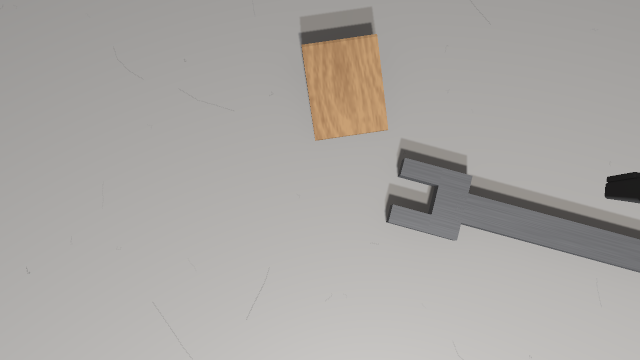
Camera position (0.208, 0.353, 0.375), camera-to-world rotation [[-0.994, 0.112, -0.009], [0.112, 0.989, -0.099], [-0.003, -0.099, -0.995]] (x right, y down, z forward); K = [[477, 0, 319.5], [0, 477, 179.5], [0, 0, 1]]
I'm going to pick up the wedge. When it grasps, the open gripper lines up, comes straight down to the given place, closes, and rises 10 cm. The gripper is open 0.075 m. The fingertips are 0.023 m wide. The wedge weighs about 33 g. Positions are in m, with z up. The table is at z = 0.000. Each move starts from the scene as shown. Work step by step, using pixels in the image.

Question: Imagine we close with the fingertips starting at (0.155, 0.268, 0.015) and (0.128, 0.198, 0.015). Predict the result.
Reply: Open fingertips: (377, 109) and (400, 18)
Their height above the table: 0.015 m
Way in: clear.
The fingers overlap it by 0.006 m from their tips.
They meet a corner or a slope.
That's too steep for friction to hold.
Answer: It slips out of the fingers as they lift.

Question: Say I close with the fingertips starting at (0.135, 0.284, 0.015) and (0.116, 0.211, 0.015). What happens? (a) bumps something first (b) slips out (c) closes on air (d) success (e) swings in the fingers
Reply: Open fingertips: (405, 126) and (417, 32)
Their height above the table: 0.015 m
Way in: clear.
Between the pads: nothing. They close 0.013 m to the side of it.
Answer: c
